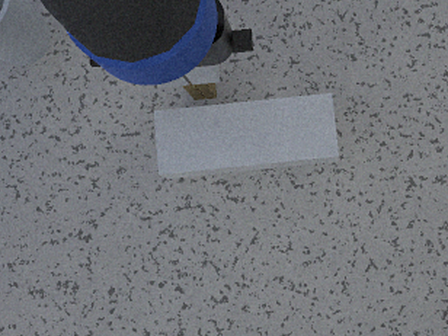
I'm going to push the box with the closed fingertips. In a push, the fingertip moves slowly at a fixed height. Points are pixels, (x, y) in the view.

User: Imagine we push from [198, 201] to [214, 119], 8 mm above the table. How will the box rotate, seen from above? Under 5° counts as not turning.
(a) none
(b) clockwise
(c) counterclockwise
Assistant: b
